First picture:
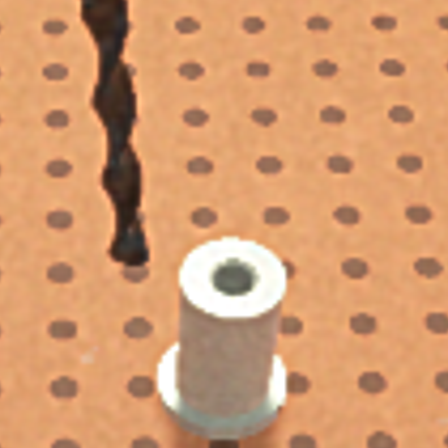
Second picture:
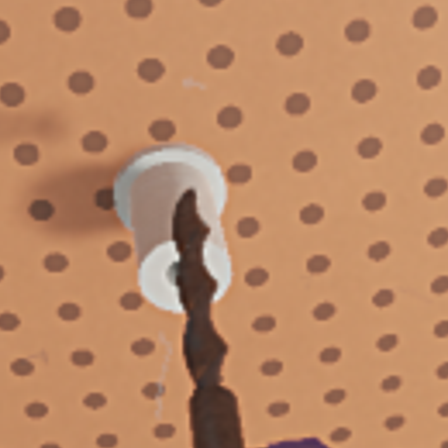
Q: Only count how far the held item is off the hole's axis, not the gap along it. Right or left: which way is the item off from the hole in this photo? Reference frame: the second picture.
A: It's off to the right.

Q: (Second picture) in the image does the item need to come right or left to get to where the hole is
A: left

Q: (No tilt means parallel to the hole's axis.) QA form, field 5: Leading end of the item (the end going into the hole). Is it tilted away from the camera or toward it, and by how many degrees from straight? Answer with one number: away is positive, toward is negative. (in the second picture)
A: 5°

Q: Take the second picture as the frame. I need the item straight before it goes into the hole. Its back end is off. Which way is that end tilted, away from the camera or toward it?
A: Toward the camera.

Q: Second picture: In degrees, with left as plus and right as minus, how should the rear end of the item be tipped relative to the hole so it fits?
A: -3°

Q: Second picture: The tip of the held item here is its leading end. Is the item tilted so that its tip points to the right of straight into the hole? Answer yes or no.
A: yes

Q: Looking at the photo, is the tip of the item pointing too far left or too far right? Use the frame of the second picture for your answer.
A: It's pointing too far right.

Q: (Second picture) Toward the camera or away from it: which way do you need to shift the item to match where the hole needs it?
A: Away

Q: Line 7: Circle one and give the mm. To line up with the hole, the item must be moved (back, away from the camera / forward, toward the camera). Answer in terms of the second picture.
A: Back, away from the camera, 12 mm

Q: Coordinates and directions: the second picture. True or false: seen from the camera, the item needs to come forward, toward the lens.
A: False
